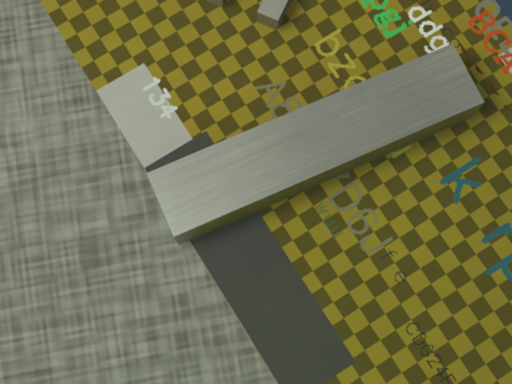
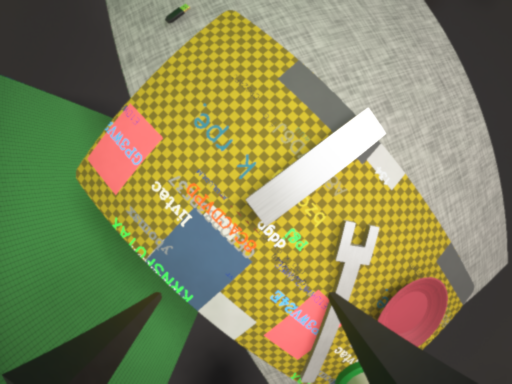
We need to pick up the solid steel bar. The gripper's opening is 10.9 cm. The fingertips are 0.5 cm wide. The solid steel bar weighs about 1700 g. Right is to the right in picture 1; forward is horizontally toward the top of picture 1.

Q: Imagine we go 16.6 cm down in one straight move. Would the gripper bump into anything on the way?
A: No
